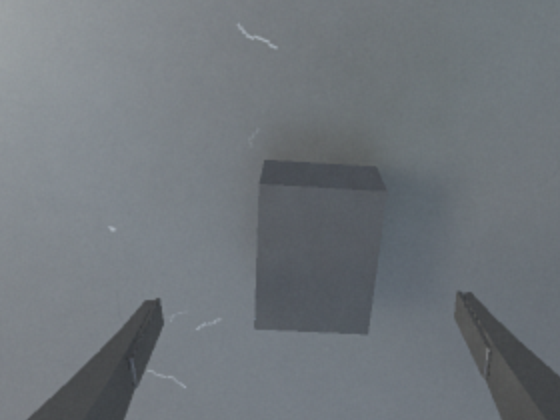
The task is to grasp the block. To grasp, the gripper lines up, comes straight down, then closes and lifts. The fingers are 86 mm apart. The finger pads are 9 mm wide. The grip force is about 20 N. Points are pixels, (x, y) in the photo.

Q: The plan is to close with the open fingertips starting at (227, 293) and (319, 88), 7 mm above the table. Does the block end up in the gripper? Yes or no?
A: No
